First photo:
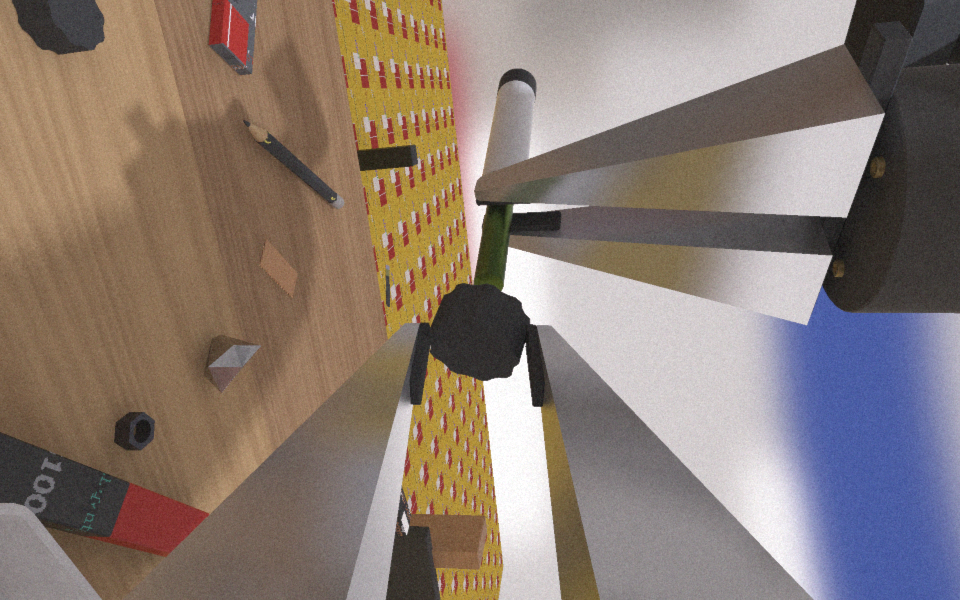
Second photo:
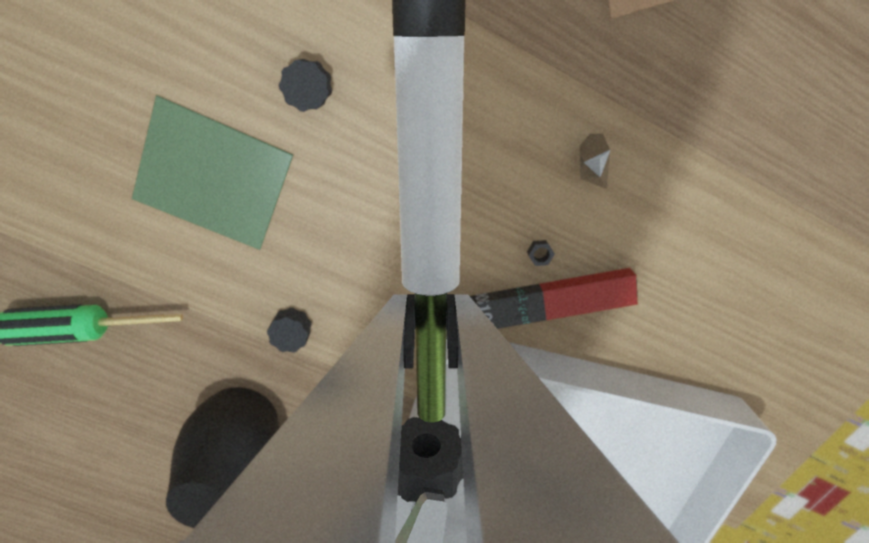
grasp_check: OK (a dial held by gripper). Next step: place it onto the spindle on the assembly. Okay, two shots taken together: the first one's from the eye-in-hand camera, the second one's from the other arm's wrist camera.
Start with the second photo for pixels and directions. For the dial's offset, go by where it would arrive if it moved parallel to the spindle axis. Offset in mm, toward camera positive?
1 mm
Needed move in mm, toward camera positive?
-1 mm
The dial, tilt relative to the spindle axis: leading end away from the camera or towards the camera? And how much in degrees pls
towards, 9 degrees
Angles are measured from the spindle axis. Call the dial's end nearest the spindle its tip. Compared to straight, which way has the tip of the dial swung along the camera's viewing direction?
Toward the camera
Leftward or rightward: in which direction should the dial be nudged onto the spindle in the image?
Rightward
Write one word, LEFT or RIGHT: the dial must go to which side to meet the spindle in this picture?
RIGHT
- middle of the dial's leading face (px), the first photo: (485, 313)
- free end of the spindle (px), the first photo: (488, 284)
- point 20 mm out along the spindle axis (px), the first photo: (480, 341)
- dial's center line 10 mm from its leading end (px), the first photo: (475, 343)
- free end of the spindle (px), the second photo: (431, 412)
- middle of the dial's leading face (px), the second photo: (426, 445)
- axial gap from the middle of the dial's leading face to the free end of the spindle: 12 mm
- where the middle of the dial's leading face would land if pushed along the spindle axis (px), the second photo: (425, 414)
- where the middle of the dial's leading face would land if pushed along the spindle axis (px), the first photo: (490, 280)
